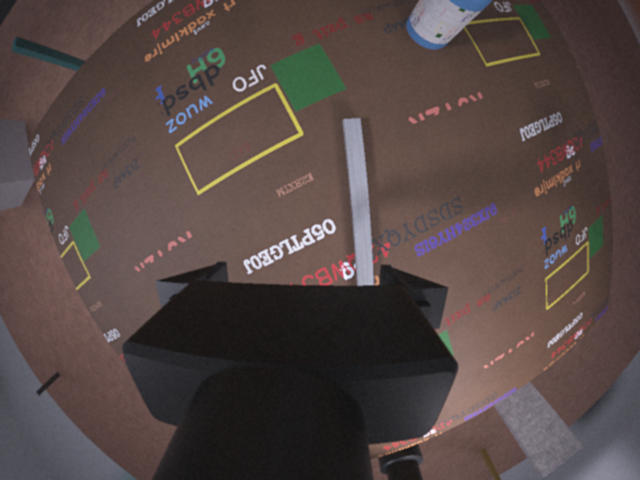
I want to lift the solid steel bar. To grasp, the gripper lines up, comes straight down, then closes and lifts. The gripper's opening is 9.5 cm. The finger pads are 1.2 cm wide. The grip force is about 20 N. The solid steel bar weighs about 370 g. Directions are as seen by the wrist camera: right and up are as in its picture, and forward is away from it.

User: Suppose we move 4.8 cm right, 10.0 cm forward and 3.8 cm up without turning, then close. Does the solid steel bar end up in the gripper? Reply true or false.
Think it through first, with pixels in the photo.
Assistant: Open fingertips: [309, 223] and [402, 224]
Their height above the table: 0.7 cm
Way in: clear.
The fingers overlap it by 0.5 cm from their tips.
Width at the pads: 1.8 cm
Once gripped, the pads press on it about 5° from head-on.
Weight: about 370 g
Center of mass: [362, 236], 1.3 cm horizontally from the middle of where it's gripped
The pads can hold that.
Answer: true

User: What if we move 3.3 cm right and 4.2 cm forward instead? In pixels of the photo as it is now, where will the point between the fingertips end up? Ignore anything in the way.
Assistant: [349, 267]

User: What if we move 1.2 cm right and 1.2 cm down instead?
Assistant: [322, 295]

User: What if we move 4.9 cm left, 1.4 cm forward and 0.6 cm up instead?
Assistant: [233, 263]

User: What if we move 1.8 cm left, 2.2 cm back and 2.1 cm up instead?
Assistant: [264, 240]
